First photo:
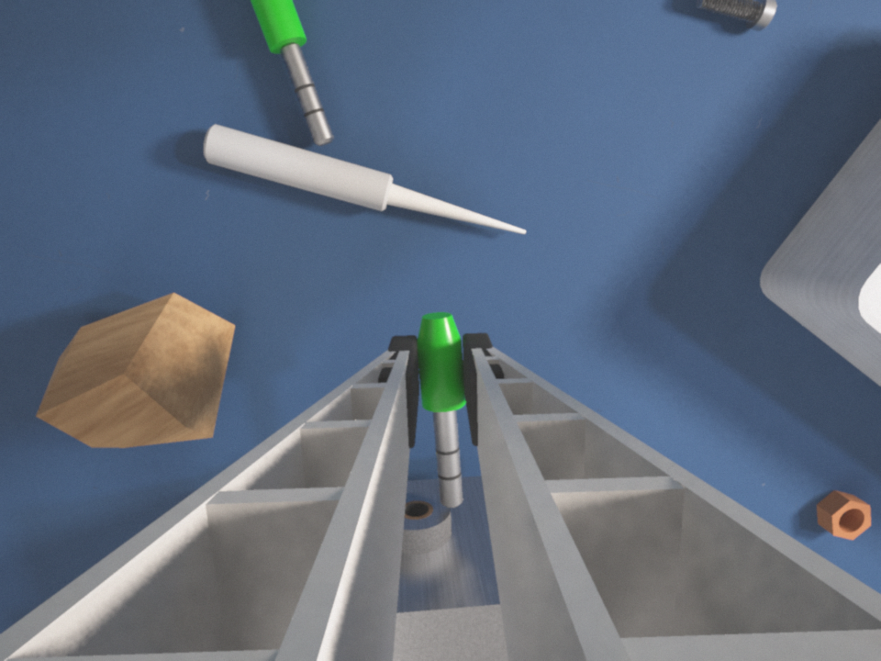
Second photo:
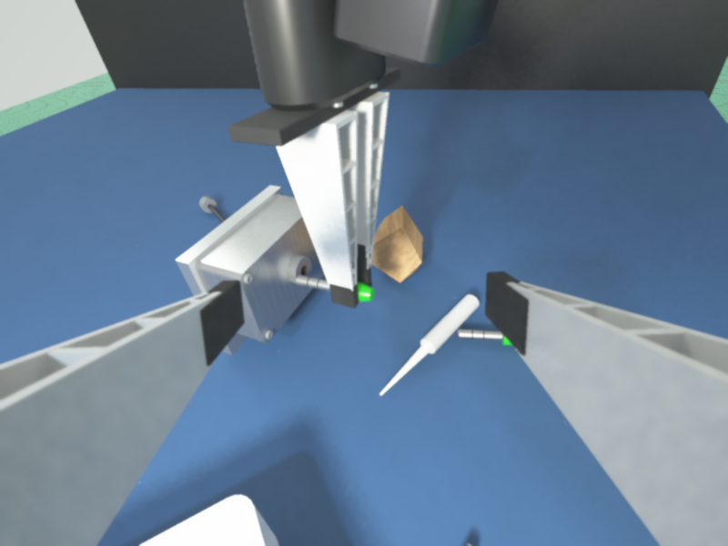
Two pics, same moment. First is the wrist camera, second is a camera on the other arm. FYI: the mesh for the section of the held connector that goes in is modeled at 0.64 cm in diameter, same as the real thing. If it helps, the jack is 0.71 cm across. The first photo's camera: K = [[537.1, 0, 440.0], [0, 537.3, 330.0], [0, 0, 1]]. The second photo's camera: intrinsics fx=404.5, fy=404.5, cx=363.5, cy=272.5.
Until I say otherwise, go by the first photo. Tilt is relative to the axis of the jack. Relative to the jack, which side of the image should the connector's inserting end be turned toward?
Left
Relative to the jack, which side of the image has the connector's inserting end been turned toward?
Right
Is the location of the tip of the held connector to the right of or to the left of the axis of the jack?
Right
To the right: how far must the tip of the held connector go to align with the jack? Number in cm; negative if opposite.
-1.00
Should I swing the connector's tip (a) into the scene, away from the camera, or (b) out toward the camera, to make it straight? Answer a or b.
b
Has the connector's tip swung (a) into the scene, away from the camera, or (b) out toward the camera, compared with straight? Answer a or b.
a
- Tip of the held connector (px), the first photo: (451, 503)
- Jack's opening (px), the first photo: (416, 509)
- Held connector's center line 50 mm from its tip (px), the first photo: (438, 330)
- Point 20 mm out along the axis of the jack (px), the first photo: (413, 443)
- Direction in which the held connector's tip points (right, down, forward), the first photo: [0.08, 0.96, 0.26]
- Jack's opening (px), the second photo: (303, 270)
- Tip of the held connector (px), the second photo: (297, 279)
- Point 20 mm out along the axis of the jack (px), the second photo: (328, 277)
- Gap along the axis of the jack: 0.16 cm
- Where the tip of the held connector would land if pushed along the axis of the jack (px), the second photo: (295, 279)
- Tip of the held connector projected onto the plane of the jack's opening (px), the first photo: (451, 508)
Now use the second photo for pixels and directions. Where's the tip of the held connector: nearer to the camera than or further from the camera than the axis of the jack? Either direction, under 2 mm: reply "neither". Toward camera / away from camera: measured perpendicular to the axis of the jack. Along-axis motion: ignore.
Nearer
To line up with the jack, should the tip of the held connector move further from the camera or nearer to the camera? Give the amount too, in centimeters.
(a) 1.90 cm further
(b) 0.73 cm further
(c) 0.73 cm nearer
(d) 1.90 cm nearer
b
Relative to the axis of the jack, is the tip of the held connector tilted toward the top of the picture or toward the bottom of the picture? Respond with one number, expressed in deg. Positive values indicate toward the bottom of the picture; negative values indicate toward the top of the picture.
+2.9
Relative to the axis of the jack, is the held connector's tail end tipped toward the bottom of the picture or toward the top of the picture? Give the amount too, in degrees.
Up, 2.9°
